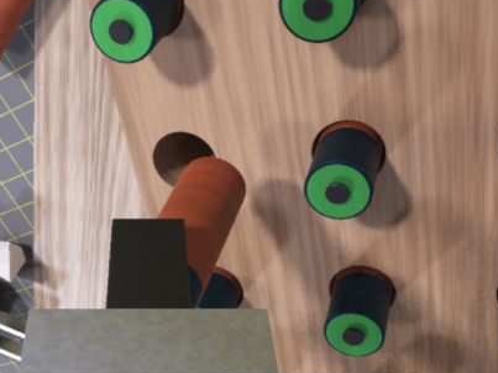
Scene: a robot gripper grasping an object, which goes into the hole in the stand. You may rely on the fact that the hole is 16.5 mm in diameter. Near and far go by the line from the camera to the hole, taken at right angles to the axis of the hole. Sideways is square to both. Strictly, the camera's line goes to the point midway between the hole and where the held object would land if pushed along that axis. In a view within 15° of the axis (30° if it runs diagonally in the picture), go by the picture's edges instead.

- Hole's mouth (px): (184, 162)
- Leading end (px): (213, 185)
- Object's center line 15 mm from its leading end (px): (194, 224)
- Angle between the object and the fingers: 18.8°
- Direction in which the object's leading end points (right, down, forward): [0.32, -0.60, 0.73]

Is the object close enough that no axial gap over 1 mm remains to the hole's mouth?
No
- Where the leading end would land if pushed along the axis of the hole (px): (237, 138)

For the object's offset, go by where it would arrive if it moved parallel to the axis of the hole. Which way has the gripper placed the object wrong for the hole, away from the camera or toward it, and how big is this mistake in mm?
Toward the camera, 13.0 mm.
